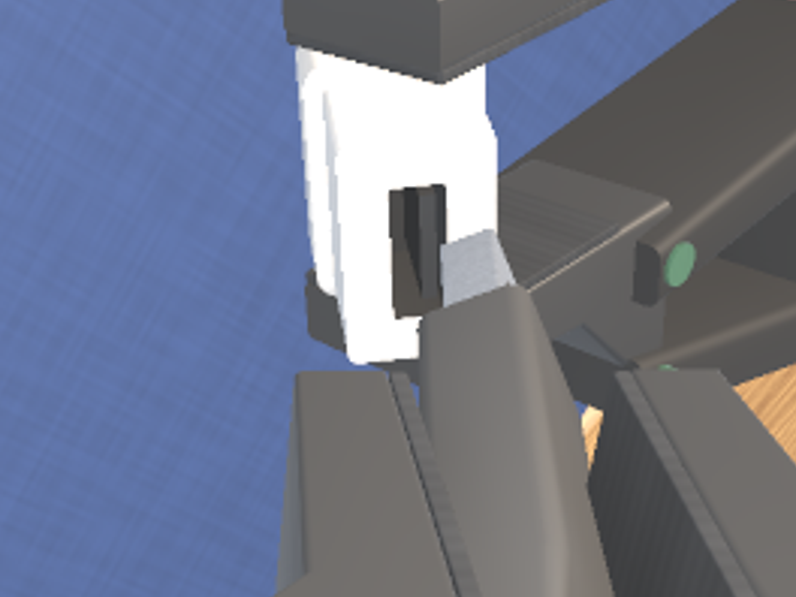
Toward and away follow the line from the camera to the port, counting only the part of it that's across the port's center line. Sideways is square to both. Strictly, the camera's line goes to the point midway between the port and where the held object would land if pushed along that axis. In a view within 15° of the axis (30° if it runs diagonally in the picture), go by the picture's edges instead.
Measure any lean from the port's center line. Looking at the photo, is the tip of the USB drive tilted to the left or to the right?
To the right.

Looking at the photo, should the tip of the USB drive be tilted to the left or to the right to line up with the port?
To the left.

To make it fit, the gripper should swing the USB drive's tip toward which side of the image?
Left

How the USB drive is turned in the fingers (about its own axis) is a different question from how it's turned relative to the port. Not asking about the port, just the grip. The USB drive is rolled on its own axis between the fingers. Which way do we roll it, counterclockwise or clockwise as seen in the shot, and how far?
Clockwise, 28°

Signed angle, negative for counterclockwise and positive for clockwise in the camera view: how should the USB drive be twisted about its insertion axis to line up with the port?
20°

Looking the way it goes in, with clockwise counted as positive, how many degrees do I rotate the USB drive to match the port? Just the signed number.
+20

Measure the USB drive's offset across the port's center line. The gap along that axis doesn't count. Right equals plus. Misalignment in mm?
4.5 mm

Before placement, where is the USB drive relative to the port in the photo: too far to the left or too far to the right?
It's too far to the right.

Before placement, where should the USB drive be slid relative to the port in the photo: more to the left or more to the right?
It should be slid more to the left.

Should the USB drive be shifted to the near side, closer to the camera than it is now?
Yes

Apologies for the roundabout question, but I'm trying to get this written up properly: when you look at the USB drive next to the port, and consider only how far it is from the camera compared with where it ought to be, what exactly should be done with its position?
Move it closer to the camera

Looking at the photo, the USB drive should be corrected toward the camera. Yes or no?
Yes
